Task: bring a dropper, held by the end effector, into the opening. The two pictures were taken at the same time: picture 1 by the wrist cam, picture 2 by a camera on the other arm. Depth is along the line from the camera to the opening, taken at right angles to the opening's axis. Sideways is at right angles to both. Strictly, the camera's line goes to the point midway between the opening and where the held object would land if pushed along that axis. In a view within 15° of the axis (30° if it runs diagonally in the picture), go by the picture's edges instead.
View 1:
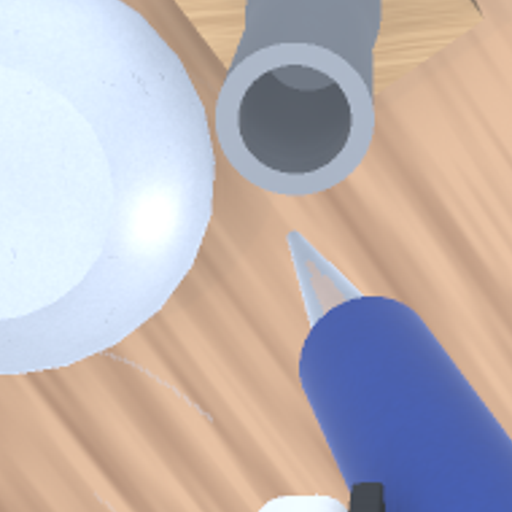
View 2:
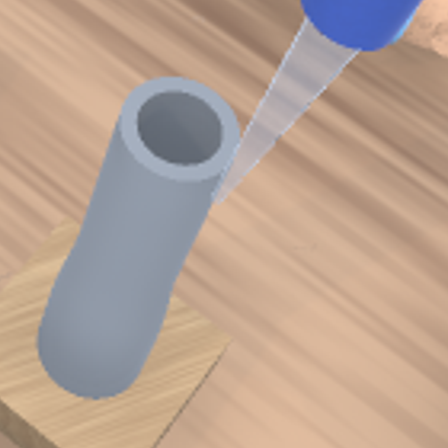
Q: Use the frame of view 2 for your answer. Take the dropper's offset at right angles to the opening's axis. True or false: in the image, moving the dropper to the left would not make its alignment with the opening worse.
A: True

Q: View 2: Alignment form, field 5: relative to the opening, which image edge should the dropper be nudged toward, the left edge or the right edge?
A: Left edge

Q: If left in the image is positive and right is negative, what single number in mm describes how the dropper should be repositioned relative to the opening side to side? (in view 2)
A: +10.0 mm

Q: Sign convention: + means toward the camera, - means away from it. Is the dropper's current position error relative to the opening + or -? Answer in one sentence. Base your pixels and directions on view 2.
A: The error is +.

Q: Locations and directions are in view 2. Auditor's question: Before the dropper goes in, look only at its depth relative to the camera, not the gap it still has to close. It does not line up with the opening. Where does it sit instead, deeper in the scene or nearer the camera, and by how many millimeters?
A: Nearer the camera, 11.5 mm

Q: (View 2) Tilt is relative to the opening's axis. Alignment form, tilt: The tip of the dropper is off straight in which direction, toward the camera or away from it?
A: The tip is off straight by 10° toward the camera.

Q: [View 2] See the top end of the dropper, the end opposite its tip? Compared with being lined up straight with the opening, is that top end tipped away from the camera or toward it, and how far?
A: Away from the camera, 10 degrees.

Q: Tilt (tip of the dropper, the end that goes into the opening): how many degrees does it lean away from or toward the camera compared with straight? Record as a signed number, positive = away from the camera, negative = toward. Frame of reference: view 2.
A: -10°

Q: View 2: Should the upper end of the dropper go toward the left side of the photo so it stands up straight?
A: Yes
